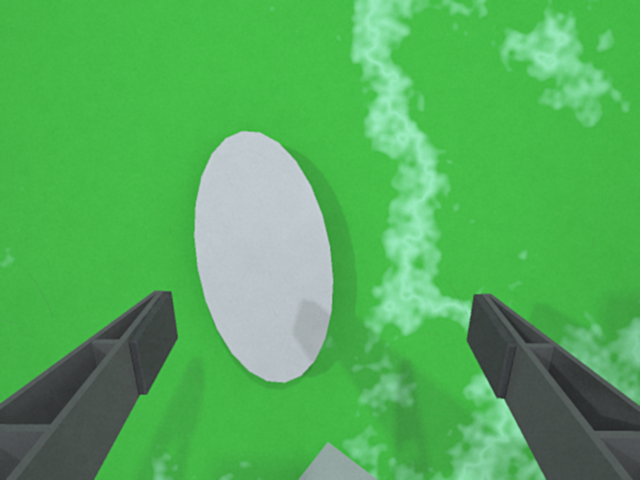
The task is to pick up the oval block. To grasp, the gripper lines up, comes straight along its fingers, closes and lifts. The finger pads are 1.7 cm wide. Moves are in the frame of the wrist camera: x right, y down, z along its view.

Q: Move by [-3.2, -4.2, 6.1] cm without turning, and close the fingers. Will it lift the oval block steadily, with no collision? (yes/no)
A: yes

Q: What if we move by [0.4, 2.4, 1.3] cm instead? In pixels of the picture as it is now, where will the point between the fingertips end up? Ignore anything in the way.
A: [334, 380]

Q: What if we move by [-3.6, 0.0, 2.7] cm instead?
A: [225, 303]

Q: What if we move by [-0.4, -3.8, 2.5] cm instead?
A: [311, 201]

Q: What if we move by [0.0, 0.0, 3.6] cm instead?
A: [321, 299]

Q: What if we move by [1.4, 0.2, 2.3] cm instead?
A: [360, 309]

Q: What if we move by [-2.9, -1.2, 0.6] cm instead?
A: [231, 275]

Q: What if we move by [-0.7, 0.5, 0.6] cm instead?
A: [301, 327]

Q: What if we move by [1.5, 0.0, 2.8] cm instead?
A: [360, 302]
